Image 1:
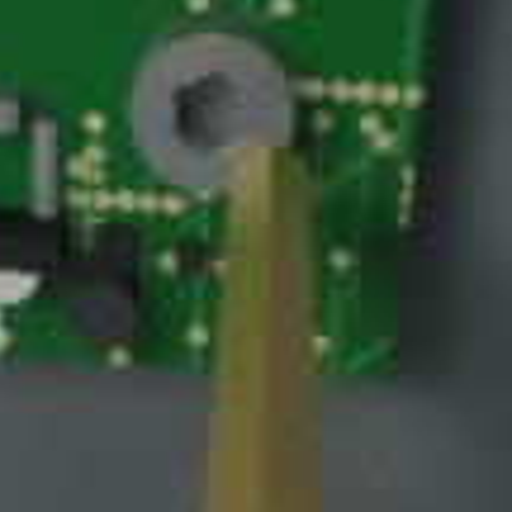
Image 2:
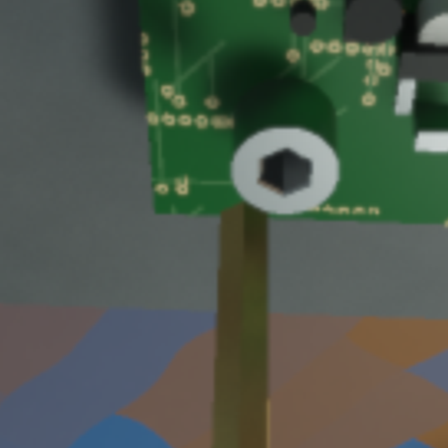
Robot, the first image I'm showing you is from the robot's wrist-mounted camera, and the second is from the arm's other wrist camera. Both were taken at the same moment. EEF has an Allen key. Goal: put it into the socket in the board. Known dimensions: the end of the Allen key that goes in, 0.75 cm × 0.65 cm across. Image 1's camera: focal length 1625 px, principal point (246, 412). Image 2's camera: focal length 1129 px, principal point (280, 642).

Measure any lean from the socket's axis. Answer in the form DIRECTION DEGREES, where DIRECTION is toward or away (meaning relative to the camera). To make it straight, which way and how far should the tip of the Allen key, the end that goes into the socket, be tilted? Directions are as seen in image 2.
toward 3

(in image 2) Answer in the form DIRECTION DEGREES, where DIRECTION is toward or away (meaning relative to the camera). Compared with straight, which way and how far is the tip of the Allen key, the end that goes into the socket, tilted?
away 3

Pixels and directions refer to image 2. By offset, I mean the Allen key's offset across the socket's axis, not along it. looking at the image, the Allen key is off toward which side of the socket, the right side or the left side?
the left side

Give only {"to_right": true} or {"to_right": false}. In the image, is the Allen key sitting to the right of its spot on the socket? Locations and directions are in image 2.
{"to_right": false}

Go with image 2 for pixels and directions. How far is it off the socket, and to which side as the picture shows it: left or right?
5.4 mm to the left

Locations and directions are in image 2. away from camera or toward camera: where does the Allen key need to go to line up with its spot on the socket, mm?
away from camera, 2.0 mm

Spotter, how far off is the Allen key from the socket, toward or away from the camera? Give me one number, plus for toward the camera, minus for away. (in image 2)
+2.0 mm
